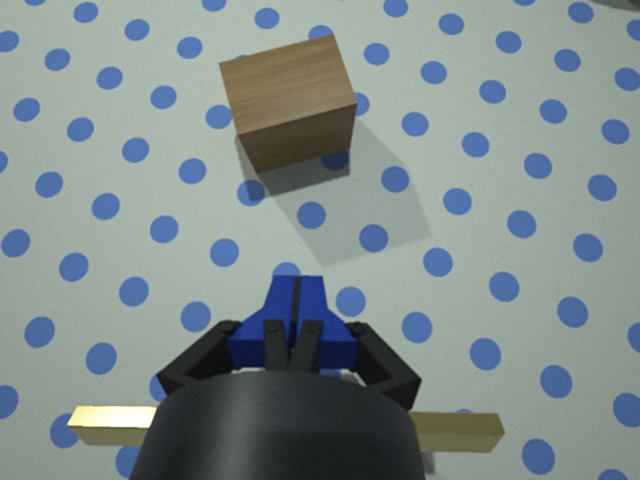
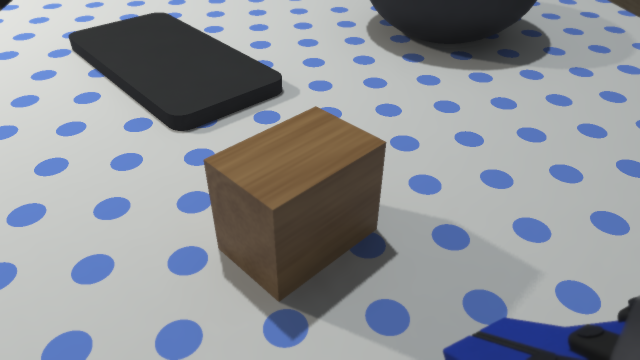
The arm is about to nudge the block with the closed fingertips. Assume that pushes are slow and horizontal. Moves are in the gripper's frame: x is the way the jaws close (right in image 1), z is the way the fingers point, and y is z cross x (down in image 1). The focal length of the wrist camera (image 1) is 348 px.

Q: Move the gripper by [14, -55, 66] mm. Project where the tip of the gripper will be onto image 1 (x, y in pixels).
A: [333, 99]

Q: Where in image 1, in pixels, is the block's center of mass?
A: [291, 110]

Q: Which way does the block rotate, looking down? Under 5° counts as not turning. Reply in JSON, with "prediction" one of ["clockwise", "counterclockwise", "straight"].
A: {"prediction": "counterclockwise"}

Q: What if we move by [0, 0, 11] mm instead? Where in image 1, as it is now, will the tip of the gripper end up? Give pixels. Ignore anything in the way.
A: [300, 271]

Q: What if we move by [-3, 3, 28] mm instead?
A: [296, 251]

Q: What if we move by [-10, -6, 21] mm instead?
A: [278, 244]

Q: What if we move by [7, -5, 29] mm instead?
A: [318, 237]

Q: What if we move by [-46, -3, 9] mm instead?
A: [190, 266]
